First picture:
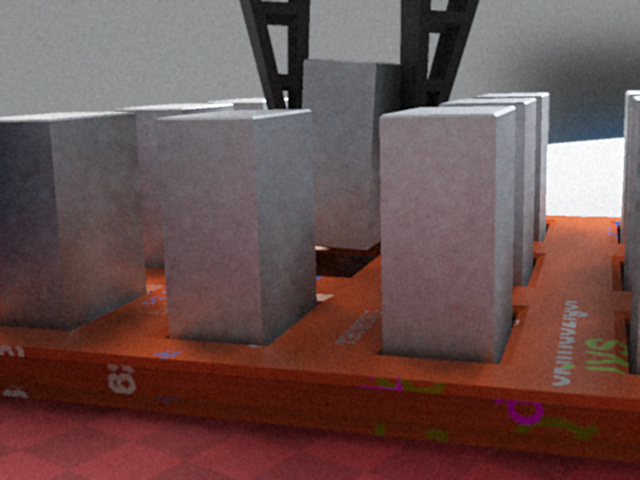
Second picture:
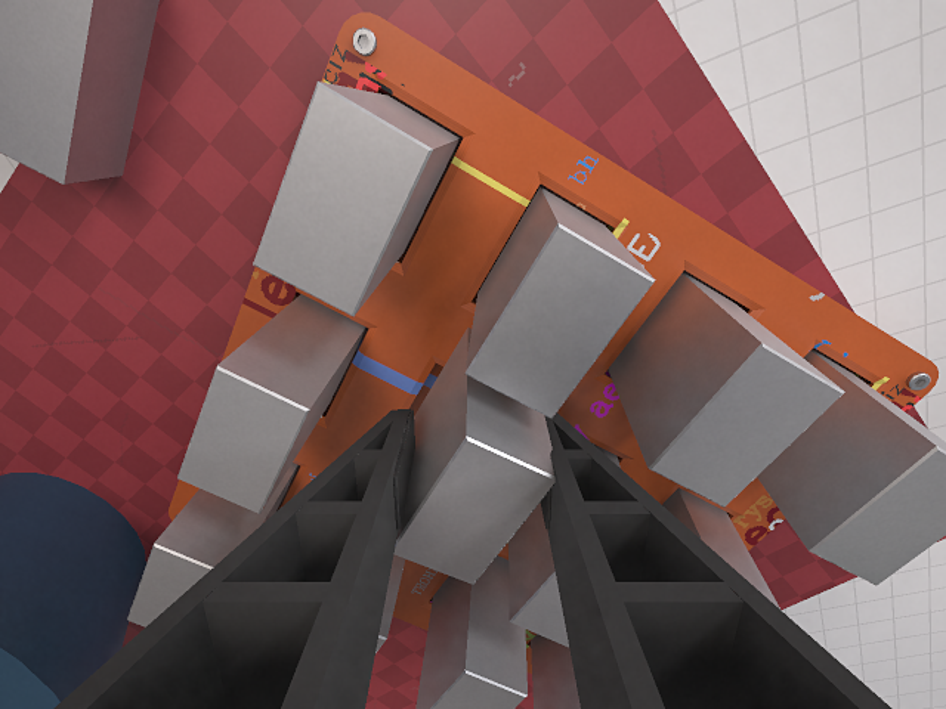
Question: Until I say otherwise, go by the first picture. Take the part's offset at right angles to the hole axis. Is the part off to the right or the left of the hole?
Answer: It's off to the right.

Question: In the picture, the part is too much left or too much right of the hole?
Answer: Too much right

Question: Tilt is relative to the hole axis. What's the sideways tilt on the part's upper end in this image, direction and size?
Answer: Right, 3.8°

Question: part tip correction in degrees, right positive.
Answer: 3.8

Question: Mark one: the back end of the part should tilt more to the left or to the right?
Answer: left

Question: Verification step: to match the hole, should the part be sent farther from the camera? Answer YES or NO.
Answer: NO

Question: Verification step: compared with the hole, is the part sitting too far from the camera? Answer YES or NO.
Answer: YES

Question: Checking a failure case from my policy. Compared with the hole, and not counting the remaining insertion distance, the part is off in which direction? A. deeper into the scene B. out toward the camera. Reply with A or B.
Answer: A
